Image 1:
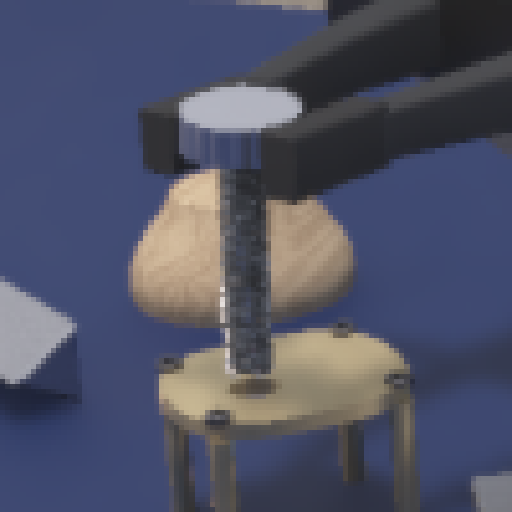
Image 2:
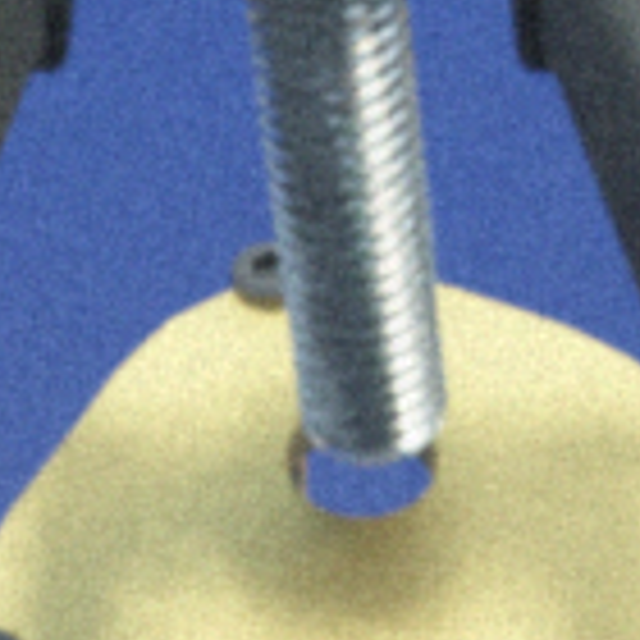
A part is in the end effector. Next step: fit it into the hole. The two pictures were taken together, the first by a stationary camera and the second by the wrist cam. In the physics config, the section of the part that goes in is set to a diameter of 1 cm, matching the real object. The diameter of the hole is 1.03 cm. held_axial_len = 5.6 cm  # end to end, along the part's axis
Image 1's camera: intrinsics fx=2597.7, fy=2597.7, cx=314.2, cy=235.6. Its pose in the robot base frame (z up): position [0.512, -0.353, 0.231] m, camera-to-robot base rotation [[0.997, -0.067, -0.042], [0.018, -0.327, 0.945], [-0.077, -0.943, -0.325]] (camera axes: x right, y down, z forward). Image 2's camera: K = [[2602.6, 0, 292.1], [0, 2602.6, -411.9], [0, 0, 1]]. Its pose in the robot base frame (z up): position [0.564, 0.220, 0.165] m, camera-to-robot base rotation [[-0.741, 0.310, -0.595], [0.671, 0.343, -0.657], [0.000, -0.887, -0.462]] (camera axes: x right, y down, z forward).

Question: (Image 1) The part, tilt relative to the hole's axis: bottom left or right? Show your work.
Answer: Bottom at (249, 368)
50 mm back along its center line: (241, 137)
If it were straight, that would be at (227, 130)
The difference has a component of 12.9 px right
At about 5.18 px/mm, that's 12.9 / 5.18 = 2.5 mm
Its back end leans asin(2.5 / 50) = 3° that way, so its bottom points left
=> Left
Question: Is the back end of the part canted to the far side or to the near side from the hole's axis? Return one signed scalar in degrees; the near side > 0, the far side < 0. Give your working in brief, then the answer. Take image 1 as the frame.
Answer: If it were straight, the part would be seen about 68° from end-on
It's seen about 63° from end-on
Its back end leans 68 - 63 = 5° to the near side, so its bottom points to the far side
=> 5
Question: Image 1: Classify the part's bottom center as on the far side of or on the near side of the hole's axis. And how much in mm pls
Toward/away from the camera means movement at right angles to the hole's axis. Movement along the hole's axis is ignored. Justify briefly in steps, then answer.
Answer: Image 1: bottom at (249, 368), hole at (254, 387)
Image 2: bottom at (374, 413), hole at (361, 456)
Let g be the gap along the axis, d the offset away from image 1's camera, and s the offset to the right in image 1
s ≈ -0.6 mm
In image 1 it looks 3.8 mm out along the axis: 0.93 g + 0.38 d = 3.8
In image 2 it looks 2.8 mm out along the axis: 0.7 g - 0.48 d - 0.54 s = 2.8
Solving: g = 3.9 mm, d = 0.5 mm
=> 0.5 mm to the far side
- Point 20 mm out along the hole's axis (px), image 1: (245, 294)
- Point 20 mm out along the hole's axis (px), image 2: (365, 223)
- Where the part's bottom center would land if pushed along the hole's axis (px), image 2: (373, 456)
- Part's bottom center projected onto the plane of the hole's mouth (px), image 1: (251, 386)
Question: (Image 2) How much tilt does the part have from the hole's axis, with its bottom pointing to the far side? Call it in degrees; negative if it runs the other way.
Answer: -1
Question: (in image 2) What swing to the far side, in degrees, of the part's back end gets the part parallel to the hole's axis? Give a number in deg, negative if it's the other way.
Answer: -1
